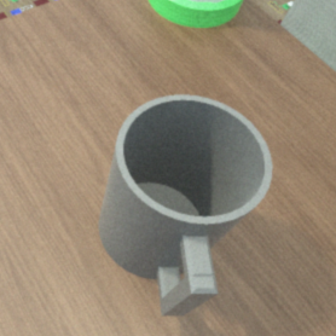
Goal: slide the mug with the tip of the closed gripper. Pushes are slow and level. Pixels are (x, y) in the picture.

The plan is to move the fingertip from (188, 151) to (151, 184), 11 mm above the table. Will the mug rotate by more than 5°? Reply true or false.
true
